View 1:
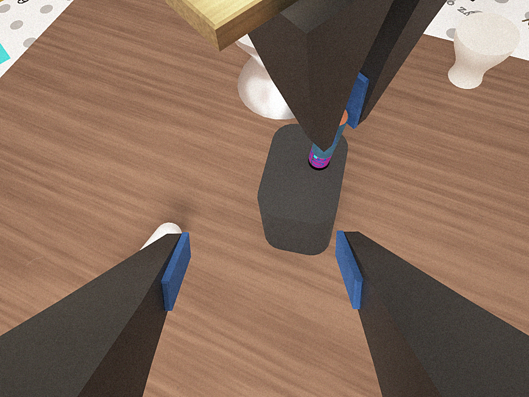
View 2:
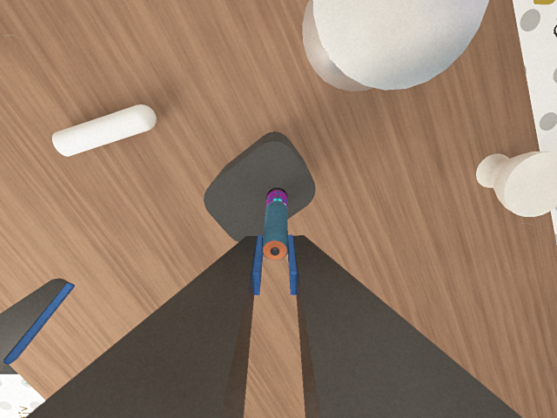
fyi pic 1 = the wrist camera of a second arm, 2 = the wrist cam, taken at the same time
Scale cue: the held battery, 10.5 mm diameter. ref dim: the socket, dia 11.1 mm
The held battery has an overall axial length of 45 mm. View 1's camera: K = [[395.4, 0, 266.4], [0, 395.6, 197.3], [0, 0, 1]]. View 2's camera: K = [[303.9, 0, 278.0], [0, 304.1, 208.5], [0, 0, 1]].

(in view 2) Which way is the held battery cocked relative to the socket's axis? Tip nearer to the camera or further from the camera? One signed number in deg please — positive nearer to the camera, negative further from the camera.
10

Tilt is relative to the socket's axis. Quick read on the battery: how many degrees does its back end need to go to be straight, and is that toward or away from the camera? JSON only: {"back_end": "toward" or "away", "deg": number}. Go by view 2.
{"back_end": "toward", "deg": 10}

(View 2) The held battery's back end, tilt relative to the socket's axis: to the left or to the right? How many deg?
left, 1°
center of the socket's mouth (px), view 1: (318, 161)
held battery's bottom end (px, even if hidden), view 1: (318, 158)
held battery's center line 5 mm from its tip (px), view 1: (320, 154)
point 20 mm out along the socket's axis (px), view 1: (321, 138)
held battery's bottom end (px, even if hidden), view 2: (277, 198)
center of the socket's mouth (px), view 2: (277, 197)
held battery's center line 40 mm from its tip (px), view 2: (275, 244)
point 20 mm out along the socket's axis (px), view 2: (277, 210)
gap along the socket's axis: 2.2 mm
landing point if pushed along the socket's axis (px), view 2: (277, 197)
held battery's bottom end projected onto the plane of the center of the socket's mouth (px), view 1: (318, 160)
